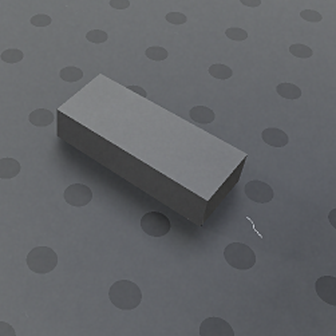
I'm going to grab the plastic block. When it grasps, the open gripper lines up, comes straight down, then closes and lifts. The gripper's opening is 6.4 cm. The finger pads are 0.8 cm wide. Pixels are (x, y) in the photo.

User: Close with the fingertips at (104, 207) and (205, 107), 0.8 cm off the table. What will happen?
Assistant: It's held firmly, and lifts cleanly.
